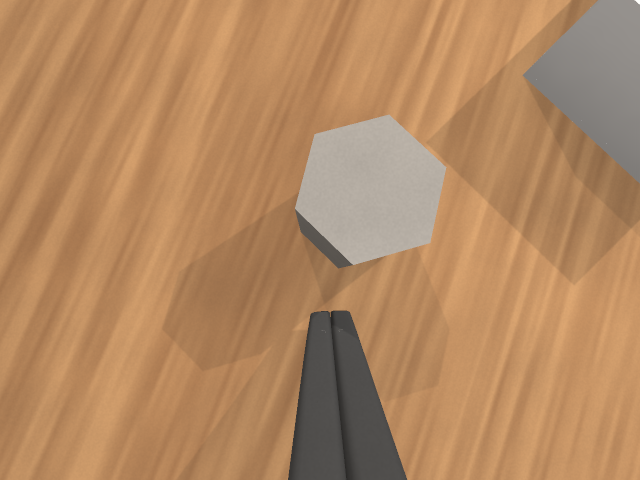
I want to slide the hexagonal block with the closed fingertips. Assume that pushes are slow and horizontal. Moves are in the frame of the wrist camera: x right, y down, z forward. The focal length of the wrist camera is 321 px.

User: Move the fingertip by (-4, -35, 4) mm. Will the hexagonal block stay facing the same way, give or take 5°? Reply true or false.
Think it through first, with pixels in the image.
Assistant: The push goes from (330, 316) to (317, 217).
In the image, it goes mostly up.
The center of mass is at (358, 206). Projected to the push's height, it's at (353, 214).
The push's line passes left of the center of mass.
Pushing up, left of the center of mass, turns it clockwise.
Answer: false
